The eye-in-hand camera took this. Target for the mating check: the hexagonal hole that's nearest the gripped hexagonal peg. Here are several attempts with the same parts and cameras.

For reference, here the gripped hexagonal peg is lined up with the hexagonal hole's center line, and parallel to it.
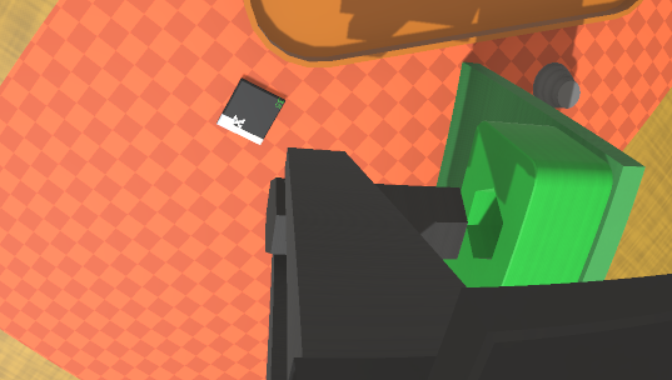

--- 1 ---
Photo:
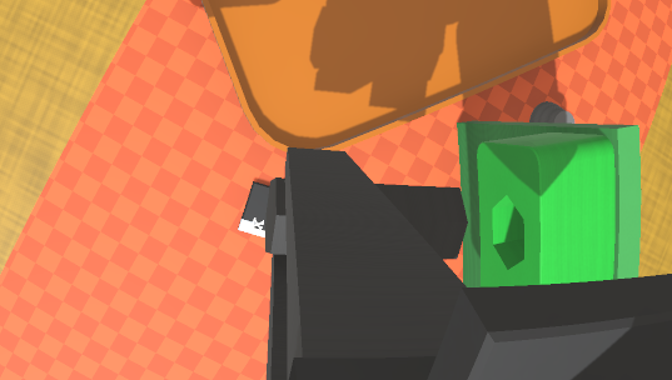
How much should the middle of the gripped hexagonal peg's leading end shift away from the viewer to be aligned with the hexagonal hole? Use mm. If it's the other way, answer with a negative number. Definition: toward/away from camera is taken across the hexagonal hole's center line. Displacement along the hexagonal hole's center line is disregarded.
+1.8
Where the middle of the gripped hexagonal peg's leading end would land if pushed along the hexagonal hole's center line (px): (507, 213)

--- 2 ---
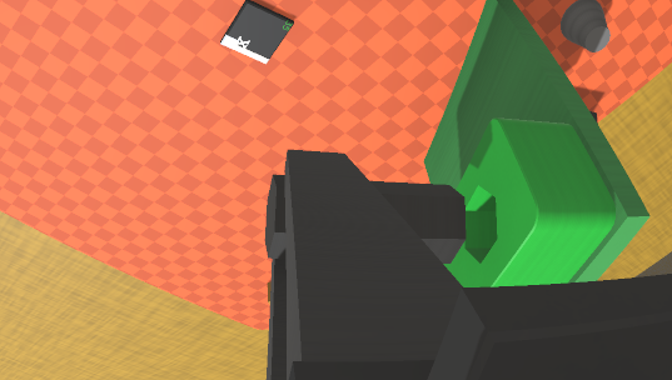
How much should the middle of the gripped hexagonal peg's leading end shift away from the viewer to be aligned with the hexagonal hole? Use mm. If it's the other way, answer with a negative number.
0.0
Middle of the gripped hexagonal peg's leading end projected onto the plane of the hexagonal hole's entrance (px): (479, 224)

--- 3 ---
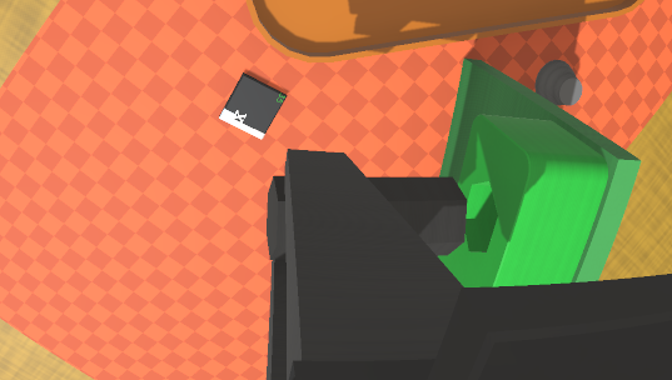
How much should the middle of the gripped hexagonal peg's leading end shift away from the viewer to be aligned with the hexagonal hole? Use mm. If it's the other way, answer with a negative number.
-0.1
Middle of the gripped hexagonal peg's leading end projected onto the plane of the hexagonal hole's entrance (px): (479, 217)

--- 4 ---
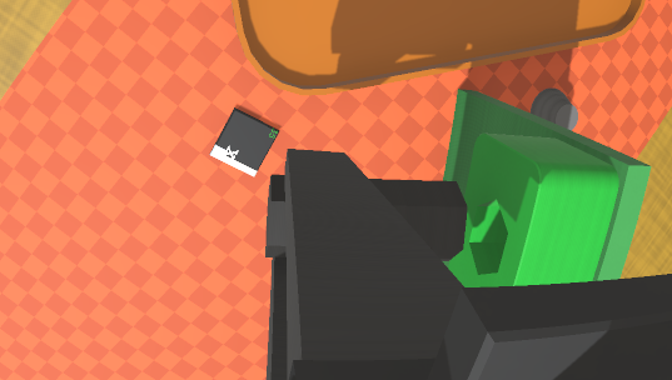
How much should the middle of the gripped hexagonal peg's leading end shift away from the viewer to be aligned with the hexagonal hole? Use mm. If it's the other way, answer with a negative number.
-3.0
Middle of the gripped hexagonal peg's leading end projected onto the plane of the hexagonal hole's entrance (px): (483, 222)
